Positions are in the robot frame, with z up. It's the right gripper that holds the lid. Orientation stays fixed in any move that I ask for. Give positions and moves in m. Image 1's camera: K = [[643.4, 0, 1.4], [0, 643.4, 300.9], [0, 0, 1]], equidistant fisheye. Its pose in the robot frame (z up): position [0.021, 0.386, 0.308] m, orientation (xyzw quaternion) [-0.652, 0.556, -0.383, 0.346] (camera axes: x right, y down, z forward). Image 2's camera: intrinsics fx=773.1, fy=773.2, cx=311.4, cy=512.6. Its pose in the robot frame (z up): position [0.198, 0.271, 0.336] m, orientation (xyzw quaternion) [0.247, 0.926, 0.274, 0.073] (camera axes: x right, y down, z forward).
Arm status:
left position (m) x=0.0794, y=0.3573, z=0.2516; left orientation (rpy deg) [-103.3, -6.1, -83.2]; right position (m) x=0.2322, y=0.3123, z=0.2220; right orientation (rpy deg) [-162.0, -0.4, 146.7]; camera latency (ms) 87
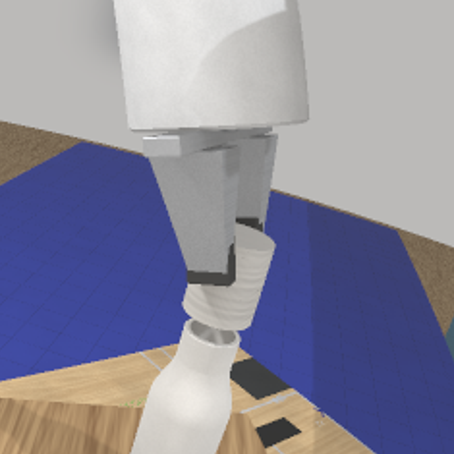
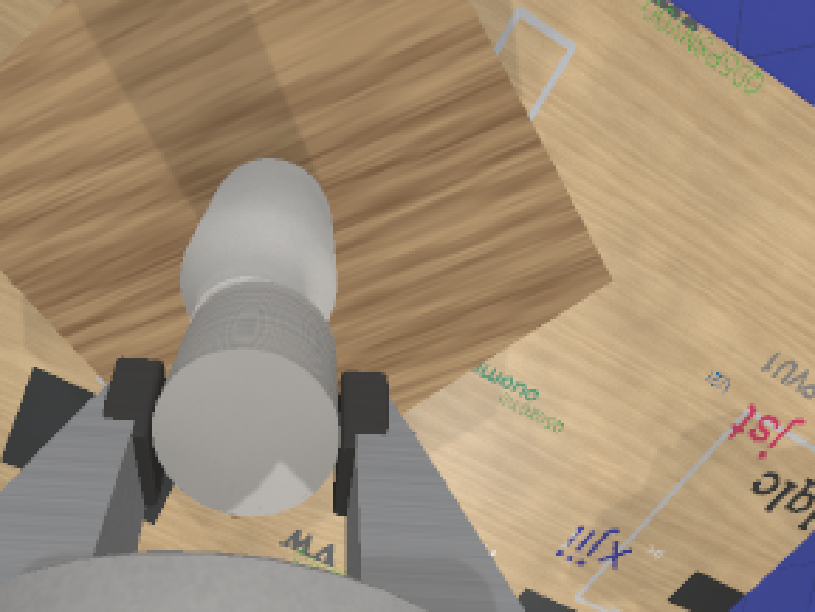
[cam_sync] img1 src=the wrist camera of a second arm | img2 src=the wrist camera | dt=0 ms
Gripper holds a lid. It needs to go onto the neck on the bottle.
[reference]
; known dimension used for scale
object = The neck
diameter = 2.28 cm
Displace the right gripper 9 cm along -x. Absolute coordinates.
x=0.1422, y=0.3123, z=0.2220
